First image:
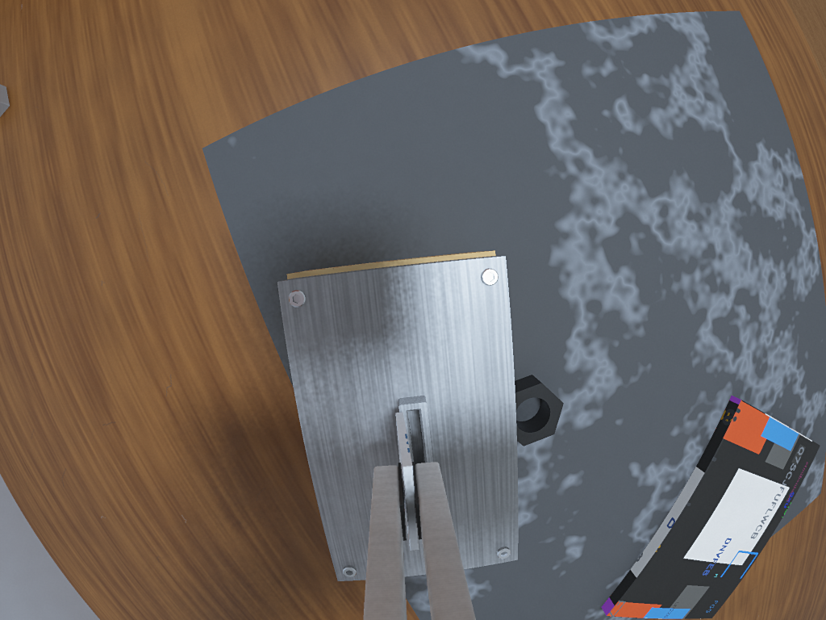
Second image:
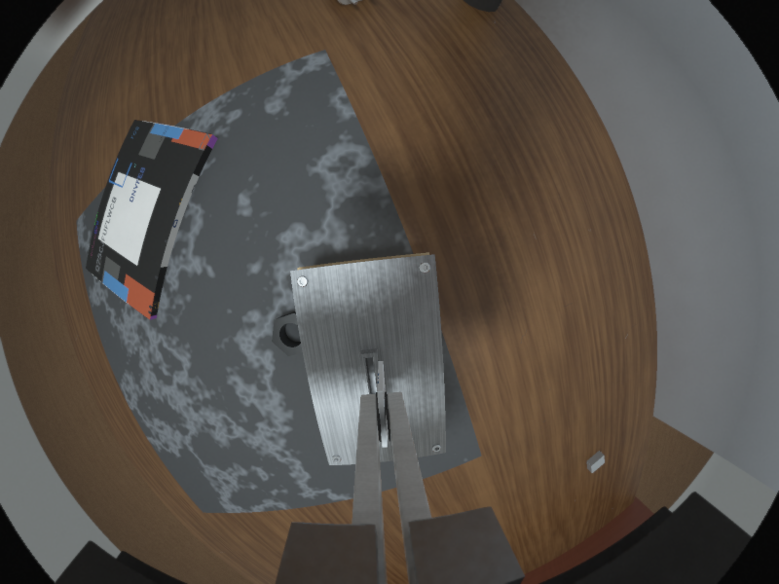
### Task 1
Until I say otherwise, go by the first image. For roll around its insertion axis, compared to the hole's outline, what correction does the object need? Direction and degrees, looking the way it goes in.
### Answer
Counterclockwise 2°
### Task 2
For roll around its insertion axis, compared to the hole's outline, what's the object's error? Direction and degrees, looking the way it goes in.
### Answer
Clockwise 2°
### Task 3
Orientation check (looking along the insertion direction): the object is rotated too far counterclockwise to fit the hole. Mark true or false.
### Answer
False
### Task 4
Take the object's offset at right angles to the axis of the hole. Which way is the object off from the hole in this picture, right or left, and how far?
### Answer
Left, 4.6 mm
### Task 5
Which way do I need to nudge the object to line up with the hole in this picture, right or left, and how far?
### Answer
Right, 4.6 mm
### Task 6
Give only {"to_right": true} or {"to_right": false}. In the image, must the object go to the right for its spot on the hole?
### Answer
{"to_right": true}
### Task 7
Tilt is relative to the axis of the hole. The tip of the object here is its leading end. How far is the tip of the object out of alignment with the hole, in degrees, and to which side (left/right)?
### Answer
2 degrees, left
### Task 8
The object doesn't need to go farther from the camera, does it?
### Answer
Yes, it does.
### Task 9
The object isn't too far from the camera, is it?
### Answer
No, it isn't.
